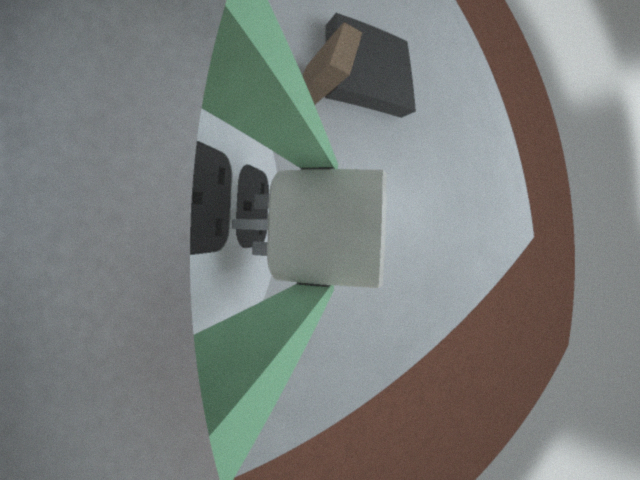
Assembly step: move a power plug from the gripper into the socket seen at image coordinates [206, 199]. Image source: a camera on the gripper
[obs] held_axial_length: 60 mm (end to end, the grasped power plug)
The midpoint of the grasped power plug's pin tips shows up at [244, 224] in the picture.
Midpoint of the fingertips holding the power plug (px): [322, 227]
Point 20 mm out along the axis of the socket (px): [251, 198]
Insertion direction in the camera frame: [-0.97, -0.04, 0.22]
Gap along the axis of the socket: 7 mm
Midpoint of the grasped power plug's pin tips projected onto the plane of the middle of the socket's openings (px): [230, 224]
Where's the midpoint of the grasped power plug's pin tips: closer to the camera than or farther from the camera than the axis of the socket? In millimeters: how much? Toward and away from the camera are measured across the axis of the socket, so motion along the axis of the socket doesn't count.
Farther, 19 mm
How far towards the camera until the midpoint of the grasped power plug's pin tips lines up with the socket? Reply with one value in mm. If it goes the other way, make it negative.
19
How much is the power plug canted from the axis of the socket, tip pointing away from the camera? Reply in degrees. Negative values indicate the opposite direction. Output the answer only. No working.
0.2
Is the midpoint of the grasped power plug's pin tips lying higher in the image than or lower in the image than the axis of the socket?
Lower
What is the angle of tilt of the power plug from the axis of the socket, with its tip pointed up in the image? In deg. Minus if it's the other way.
-0.2
